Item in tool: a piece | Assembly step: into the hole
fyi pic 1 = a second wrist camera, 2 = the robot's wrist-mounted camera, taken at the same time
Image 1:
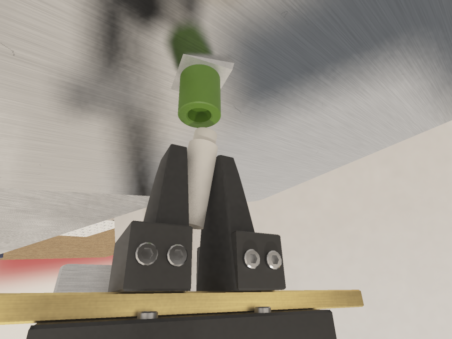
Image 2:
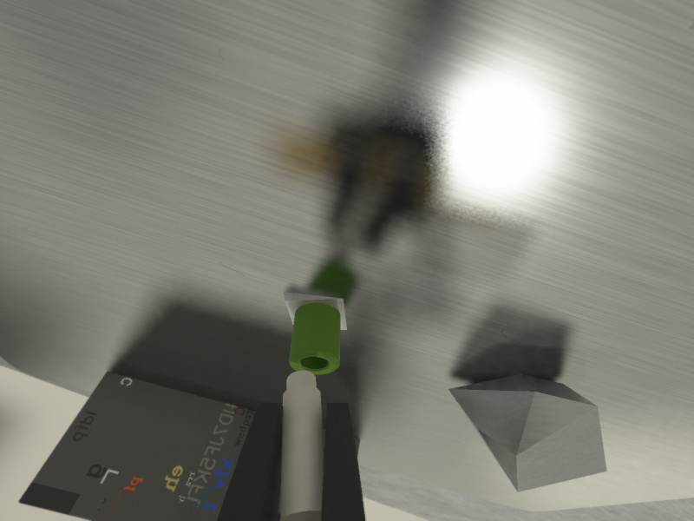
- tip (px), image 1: (206, 133)
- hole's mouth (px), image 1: (199, 116)
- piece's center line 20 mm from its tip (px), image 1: (196, 178)
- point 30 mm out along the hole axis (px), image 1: (198, 184)
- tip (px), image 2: (301, 378)
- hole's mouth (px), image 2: (314, 364)
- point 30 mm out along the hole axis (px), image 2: (307, 463)
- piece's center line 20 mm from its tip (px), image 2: (302, 441)
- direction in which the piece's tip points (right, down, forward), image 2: [-0.13, -0.63, 0.77]
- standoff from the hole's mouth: 5.8 mm
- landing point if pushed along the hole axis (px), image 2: (302, 361)
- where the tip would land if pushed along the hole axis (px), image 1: (206, 121)

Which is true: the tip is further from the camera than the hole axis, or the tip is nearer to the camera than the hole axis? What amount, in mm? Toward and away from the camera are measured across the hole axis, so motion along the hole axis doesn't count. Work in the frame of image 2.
1.5 mm nearer

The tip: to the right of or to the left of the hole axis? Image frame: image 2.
left

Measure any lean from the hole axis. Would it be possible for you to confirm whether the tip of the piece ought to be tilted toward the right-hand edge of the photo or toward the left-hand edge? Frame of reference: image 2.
It ought to be tilted toward the right-hand edge.

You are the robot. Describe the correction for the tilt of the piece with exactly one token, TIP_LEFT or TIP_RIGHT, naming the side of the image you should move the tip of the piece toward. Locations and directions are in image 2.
TIP_RIGHT

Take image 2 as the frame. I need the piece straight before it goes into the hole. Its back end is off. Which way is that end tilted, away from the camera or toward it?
Toward the camera.

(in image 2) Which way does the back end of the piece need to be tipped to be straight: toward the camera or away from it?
The back end needs to be tipped away from the camera.

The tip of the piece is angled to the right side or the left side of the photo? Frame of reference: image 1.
It is angled to the right side.

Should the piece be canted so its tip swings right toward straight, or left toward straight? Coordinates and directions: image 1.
Left
